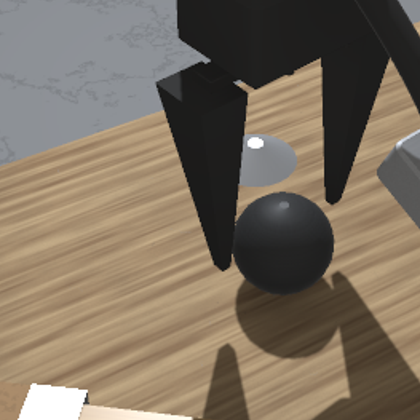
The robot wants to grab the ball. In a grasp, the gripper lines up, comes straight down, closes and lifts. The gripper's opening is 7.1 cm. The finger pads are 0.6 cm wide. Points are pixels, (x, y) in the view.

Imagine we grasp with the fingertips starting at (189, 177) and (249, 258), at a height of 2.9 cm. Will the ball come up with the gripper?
No.
